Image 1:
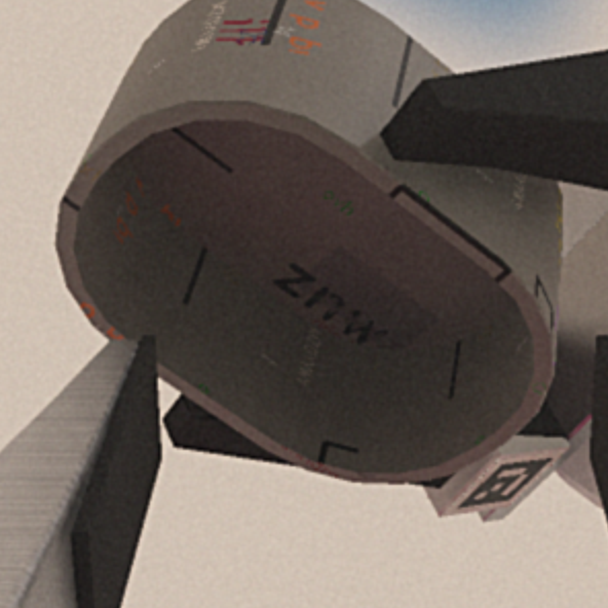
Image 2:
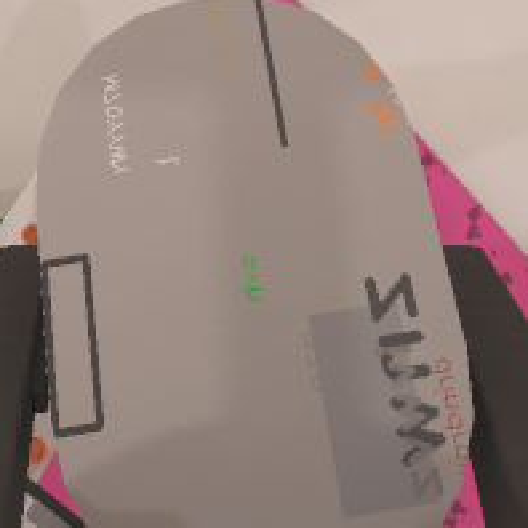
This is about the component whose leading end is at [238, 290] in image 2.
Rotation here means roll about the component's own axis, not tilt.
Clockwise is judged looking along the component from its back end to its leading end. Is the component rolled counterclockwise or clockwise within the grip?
Counterclockwise
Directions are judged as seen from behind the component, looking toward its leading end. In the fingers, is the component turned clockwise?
No
